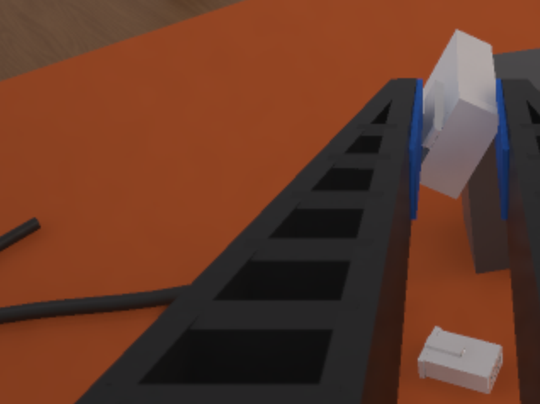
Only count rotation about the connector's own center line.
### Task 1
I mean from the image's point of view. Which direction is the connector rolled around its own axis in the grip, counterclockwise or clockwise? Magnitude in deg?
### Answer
clockwise, 27°

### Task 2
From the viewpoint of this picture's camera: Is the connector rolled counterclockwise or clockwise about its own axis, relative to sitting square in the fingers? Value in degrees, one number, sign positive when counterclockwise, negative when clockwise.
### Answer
-27

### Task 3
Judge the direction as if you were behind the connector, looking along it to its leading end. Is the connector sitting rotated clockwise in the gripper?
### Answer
yes

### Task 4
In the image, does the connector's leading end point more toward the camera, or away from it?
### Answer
away
